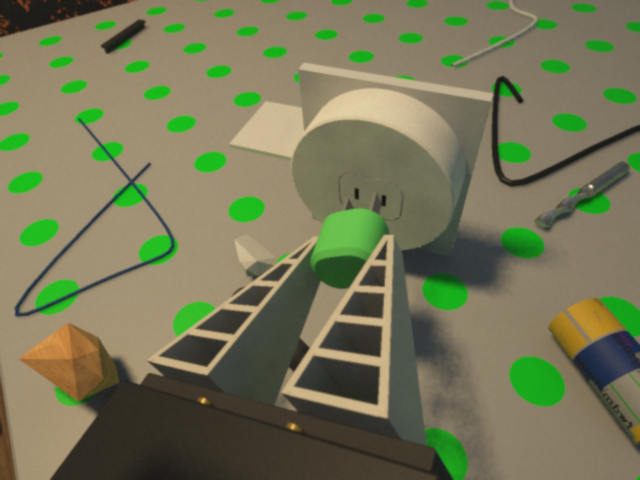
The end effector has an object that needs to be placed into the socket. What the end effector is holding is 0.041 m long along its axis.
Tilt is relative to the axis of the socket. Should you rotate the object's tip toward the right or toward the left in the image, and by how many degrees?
Toward the right, 9°

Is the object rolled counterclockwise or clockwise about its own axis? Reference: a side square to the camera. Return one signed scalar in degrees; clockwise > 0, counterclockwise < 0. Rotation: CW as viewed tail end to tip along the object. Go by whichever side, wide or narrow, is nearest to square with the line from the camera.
-33

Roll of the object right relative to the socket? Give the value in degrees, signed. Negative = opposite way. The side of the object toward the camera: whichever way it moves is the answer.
-24

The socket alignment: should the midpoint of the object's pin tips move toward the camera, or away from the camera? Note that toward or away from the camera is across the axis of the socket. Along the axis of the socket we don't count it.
Away

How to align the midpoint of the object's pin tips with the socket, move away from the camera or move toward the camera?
Away

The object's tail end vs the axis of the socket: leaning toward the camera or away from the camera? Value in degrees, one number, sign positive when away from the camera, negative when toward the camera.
-6

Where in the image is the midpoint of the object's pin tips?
(363, 200)

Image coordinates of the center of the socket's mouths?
(370, 197)

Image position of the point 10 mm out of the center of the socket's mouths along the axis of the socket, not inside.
(362, 212)

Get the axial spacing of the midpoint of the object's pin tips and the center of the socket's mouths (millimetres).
8.2 mm

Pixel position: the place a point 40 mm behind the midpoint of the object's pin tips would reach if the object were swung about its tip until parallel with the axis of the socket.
(326, 270)

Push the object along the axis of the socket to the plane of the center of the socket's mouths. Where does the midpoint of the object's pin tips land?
(370, 188)
